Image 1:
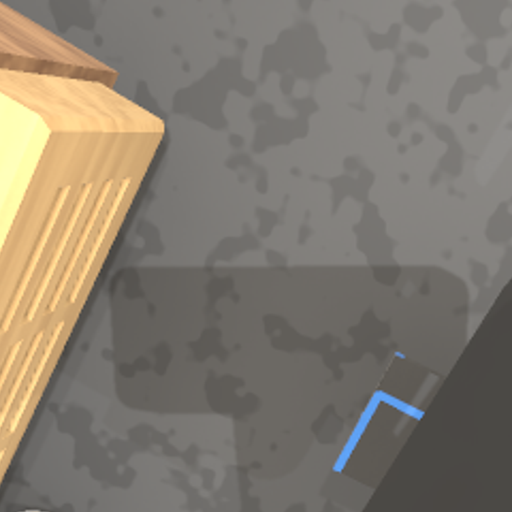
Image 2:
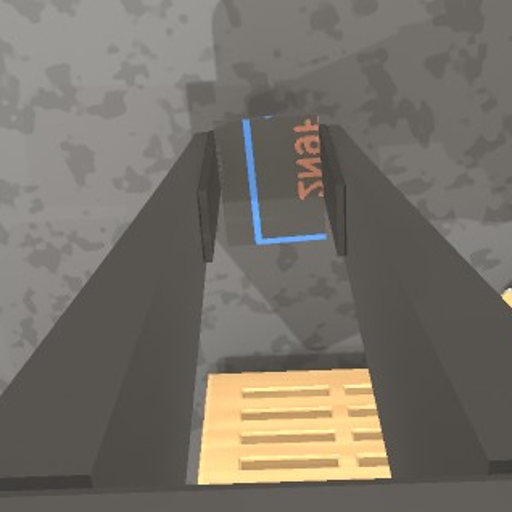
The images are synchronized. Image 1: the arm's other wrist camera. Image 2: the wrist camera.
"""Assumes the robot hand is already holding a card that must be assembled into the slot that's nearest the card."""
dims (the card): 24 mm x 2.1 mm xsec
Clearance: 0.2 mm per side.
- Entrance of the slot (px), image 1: (77, 248)
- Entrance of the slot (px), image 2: (286, 413)
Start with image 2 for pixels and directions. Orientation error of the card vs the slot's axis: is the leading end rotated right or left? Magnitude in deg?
2 degrees right
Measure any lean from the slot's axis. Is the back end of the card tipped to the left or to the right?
left
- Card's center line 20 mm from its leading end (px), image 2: (269, 165)
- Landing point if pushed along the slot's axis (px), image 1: (77, 248)
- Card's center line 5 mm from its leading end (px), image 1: (389, 423)
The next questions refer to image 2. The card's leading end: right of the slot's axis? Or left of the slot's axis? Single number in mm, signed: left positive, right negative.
0.0
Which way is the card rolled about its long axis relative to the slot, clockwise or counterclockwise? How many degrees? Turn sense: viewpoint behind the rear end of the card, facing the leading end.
0 degrees
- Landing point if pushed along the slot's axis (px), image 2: (286, 412)
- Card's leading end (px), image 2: (276, 241)
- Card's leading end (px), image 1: (363, 411)
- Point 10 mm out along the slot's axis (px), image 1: (131, 279)
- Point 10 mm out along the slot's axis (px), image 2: (285, 385)
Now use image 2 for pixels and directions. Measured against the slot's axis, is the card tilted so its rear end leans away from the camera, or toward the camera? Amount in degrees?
3 degrees away
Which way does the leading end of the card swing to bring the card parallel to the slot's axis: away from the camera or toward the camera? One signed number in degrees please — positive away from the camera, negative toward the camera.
3
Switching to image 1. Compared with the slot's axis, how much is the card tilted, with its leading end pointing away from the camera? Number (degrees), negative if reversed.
-2
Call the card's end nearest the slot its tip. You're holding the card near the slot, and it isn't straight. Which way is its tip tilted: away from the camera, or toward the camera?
toward
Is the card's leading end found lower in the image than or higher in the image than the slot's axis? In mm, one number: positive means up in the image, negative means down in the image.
0.1
